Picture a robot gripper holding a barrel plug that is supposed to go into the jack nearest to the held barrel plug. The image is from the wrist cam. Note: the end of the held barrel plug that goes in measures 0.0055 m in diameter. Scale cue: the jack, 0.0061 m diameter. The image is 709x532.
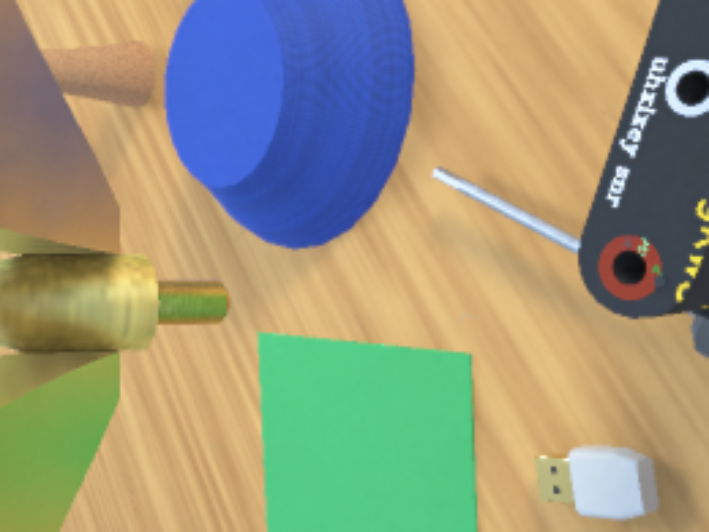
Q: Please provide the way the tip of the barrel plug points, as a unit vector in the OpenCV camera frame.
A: [0.95, 0.00, 0.32]
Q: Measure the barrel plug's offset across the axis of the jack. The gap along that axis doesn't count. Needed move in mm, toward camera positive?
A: -2.3 mm
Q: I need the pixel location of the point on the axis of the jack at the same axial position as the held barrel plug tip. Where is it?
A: (214, 314)
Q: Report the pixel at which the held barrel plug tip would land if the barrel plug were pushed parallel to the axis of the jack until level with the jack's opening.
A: (641, 258)
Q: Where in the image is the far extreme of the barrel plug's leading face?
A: (217, 303)
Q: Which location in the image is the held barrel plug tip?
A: (223, 302)
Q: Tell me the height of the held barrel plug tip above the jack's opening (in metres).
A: 0.0878
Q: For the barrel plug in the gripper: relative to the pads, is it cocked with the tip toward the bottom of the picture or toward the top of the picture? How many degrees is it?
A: 0°
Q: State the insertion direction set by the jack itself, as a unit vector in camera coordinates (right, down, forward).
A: [0.87, -0.08, 0.49]
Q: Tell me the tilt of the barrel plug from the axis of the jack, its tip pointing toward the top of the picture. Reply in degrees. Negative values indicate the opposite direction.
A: -5
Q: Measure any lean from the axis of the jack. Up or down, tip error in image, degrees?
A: Down 5°
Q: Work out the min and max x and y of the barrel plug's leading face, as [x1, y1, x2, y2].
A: [217, 286, 230, 317]
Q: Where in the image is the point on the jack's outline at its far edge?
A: (612, 269)
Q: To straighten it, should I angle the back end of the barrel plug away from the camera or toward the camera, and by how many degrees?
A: Toward the camera, 11 degrees
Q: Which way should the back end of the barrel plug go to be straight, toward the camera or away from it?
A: Toward the camera, by 11°.
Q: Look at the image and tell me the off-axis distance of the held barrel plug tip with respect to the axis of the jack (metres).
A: 0.0027
